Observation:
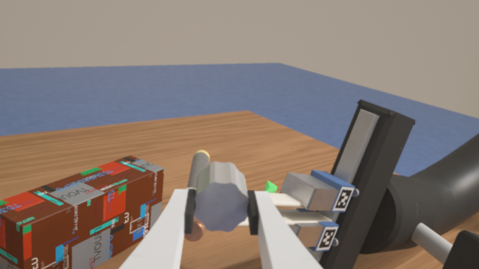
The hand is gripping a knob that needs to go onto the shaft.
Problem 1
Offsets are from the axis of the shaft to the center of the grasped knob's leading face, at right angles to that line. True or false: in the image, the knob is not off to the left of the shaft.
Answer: True
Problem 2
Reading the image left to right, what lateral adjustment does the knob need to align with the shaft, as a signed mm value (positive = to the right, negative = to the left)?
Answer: -9.7 mm
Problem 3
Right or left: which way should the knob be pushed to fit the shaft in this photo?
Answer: It should be pushed to the left.
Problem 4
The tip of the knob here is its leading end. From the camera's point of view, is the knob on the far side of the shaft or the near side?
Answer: The near side
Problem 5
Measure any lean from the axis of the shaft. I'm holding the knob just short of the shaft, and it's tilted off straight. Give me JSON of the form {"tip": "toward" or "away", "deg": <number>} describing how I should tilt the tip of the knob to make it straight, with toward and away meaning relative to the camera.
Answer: {"tip": "away", "deg": 6.7}
